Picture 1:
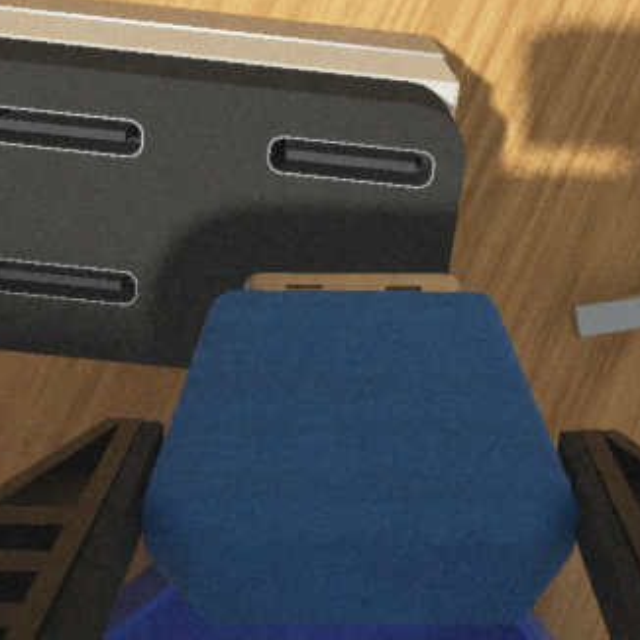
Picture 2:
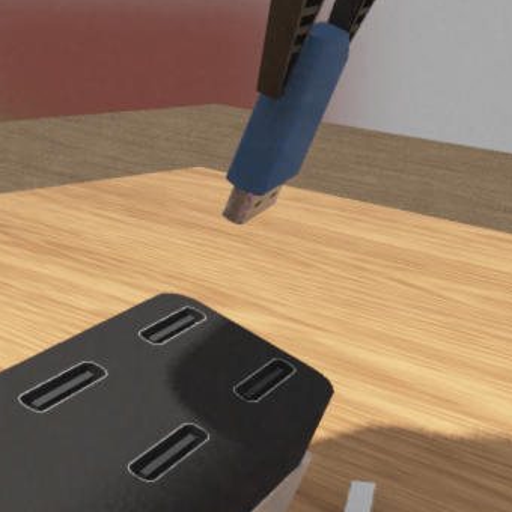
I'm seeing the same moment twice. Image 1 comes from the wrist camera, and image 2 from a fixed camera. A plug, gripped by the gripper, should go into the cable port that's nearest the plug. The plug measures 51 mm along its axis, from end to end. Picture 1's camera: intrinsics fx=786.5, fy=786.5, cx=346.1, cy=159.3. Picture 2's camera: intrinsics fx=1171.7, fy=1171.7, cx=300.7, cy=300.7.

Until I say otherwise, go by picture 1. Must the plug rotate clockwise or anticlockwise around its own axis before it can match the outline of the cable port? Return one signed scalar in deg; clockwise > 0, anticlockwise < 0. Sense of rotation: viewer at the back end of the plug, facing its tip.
+5.6

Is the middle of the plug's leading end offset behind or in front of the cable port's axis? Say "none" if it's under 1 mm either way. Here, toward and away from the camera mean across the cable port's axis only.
Behind

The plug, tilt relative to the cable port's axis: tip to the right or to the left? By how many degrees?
Left, 1.1°
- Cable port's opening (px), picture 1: x=351, y=162
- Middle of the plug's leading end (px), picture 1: x=353, y=293
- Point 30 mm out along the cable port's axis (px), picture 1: x=349, y=218
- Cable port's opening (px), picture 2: x=173, y=325
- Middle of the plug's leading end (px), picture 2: x=249, y=209
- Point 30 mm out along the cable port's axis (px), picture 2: x=210, y=232
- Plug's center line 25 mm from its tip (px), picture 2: x=284, y=124
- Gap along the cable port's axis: 40.7 mm
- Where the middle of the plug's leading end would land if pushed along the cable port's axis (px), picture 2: x=197, y=336
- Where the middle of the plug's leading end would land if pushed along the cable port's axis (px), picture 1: x=354, y=199

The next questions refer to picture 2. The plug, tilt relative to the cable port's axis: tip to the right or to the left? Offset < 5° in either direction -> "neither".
neither

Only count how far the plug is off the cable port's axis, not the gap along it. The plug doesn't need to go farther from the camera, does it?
Yes, it does.

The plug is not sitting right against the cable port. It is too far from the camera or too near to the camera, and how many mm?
Too near to the camera, by 1.1 mm.
